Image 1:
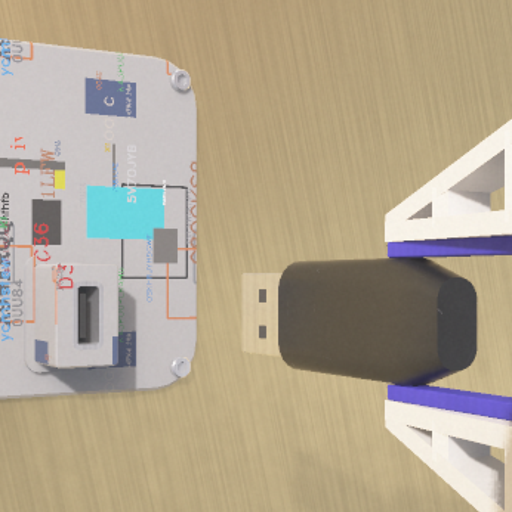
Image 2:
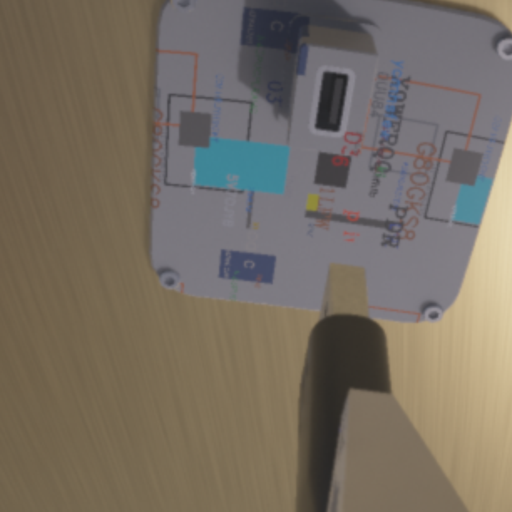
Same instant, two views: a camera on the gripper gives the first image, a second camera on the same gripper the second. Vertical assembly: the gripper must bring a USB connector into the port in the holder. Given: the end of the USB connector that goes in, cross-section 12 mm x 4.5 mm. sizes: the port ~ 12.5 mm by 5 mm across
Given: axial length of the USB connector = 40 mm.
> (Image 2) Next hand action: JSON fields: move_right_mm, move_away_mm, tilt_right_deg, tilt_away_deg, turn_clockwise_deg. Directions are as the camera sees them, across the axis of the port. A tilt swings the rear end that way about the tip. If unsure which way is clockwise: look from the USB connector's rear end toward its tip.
{"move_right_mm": 0.6, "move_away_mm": -2.6, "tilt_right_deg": 0, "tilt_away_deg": 0, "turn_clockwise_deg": 0}
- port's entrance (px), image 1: [88, 315]
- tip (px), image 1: [253, 312]
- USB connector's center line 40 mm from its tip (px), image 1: [456, 324]
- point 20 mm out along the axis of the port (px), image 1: [129, 319]
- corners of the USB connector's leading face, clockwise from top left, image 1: [241, 273], [265, 273], [265, 351], [241, 352]
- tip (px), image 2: [339, 302]
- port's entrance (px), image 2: [331, 102]
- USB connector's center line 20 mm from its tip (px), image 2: [343, 410]
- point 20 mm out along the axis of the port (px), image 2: [334, 144]
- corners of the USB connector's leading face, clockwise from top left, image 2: [329, 261], [365, 266], [348, 340], [315, 336]
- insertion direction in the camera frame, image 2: [0.09, -0.73, 0.68]
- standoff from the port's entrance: 62.3 mm
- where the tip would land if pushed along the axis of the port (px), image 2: [329, 114]
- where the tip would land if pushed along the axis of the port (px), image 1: [88, 303]
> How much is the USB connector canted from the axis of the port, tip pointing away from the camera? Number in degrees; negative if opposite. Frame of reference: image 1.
0
